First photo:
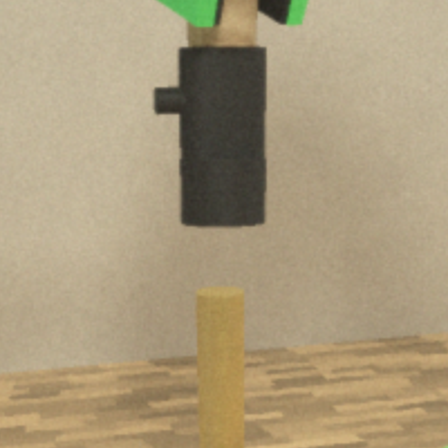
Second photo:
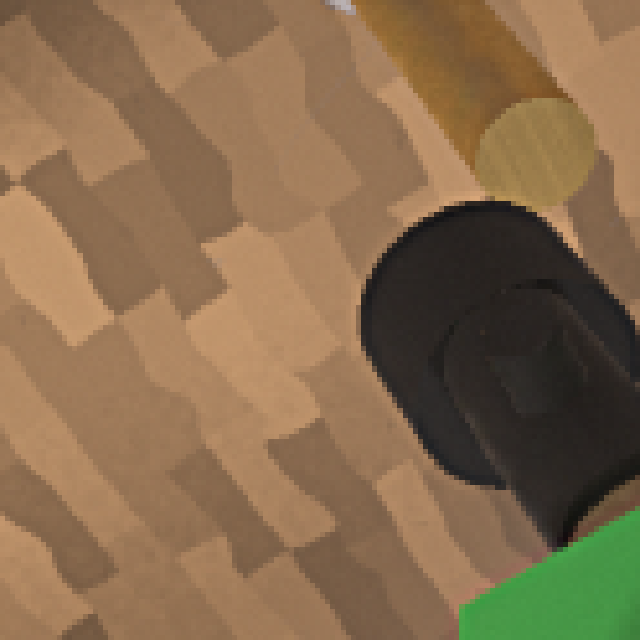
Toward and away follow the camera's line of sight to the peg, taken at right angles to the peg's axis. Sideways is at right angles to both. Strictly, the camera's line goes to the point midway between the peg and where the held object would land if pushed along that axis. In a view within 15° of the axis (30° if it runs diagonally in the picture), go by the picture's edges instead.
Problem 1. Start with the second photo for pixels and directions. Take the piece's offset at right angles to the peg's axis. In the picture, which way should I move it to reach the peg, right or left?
right
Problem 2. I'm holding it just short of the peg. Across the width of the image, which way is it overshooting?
To the left.
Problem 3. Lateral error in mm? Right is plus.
-13.1 mm
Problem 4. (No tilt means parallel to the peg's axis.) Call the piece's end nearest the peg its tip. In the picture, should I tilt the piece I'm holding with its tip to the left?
No
